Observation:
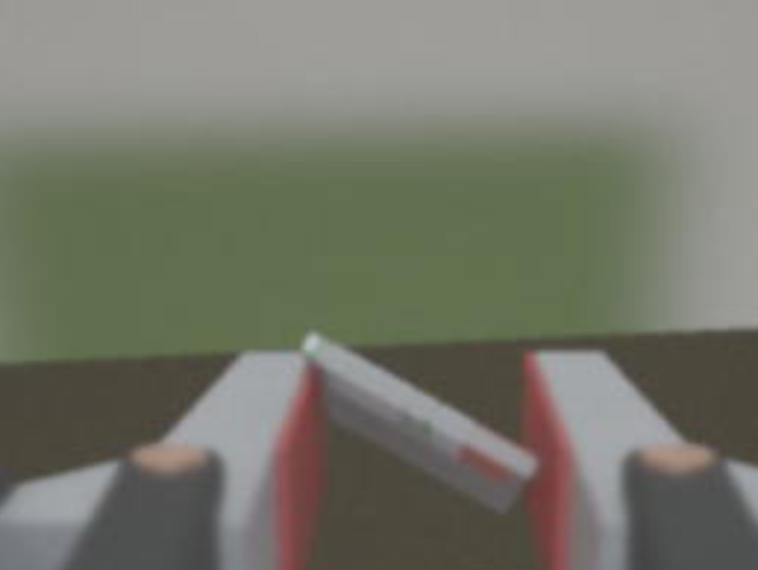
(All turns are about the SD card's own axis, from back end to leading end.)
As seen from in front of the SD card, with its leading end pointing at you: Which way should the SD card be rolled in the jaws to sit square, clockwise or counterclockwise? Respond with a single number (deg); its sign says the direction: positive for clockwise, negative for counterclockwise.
29.6

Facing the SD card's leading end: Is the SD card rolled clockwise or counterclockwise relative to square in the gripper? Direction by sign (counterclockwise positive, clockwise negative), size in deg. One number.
29.6

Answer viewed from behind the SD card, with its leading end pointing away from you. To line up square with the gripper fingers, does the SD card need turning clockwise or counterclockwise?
counterclockwise
